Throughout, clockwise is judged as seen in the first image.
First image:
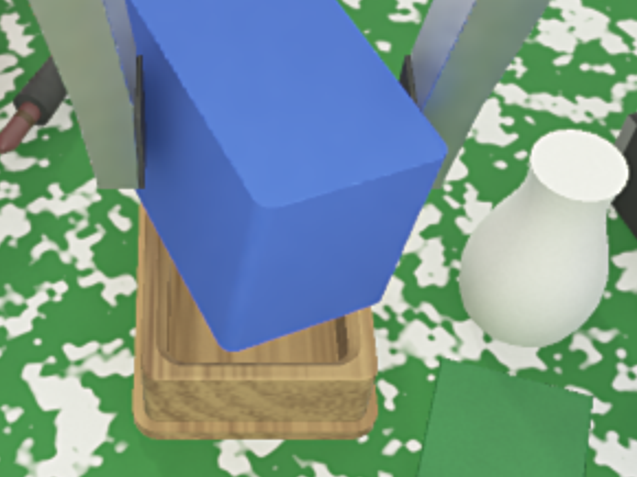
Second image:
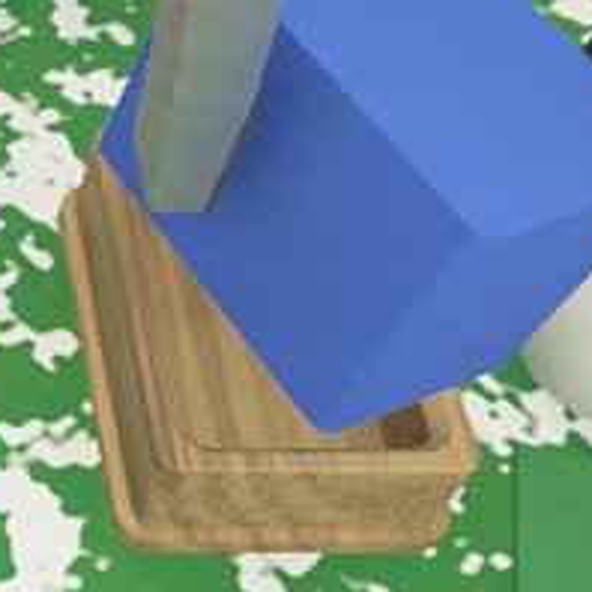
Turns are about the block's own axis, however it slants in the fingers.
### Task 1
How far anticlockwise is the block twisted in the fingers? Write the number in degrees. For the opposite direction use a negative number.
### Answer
25
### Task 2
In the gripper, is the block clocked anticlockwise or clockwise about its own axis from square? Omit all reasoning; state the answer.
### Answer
Anticlockwise
